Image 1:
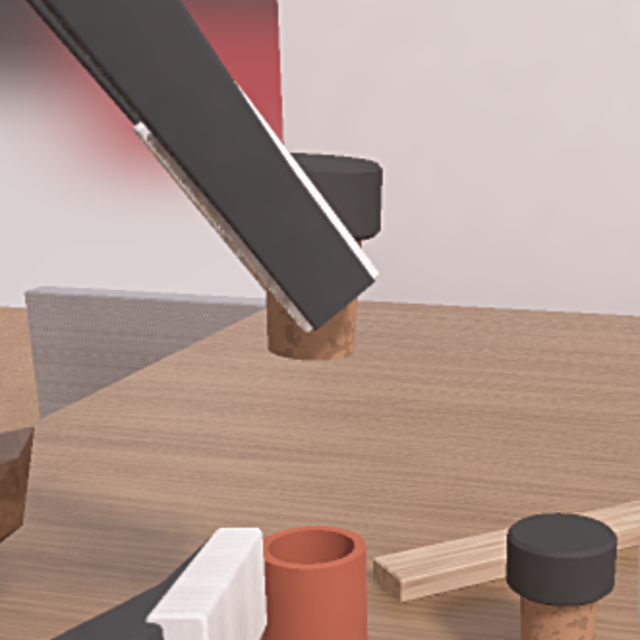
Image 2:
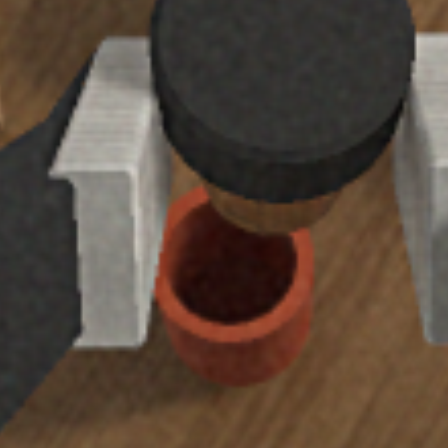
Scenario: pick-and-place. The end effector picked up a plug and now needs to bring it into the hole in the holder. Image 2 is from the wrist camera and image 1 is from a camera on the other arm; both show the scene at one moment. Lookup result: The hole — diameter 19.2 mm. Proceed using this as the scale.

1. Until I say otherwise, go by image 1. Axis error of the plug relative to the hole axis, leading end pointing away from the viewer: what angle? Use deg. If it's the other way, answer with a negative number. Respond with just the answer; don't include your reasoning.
1
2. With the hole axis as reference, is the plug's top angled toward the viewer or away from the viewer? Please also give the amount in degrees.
Toward, 1°
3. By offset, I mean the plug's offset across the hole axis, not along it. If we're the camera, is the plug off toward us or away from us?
toward us
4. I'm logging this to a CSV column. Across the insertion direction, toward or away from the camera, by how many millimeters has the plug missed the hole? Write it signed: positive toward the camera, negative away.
6
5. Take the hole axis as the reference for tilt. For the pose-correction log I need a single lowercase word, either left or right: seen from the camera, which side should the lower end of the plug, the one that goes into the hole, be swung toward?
right
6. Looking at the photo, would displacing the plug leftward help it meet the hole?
Yes
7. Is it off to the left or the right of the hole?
right
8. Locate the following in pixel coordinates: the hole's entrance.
(311, 546)
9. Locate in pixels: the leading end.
(311, 349)
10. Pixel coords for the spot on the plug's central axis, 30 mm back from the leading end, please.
(313, 197)
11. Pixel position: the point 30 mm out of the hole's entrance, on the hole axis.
(306, 416)
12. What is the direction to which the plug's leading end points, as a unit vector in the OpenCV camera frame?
[-0.07, 0.93, 0.37]
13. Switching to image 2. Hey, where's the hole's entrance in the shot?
(230, 260)
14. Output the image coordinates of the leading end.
(273, 164)
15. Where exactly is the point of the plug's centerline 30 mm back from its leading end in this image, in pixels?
(280, 62)
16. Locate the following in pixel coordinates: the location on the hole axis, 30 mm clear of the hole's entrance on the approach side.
(222, 203)
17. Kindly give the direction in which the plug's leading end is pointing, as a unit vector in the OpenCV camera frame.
[-0.04, 0.44, 0.90]
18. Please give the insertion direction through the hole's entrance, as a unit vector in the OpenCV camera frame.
[-0.01, 0.40, 0.92]
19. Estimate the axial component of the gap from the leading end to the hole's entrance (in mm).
46 mm
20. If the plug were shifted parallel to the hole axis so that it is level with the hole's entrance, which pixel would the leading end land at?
(276, 259)
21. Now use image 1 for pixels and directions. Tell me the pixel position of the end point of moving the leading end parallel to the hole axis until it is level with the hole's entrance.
(318, 558)
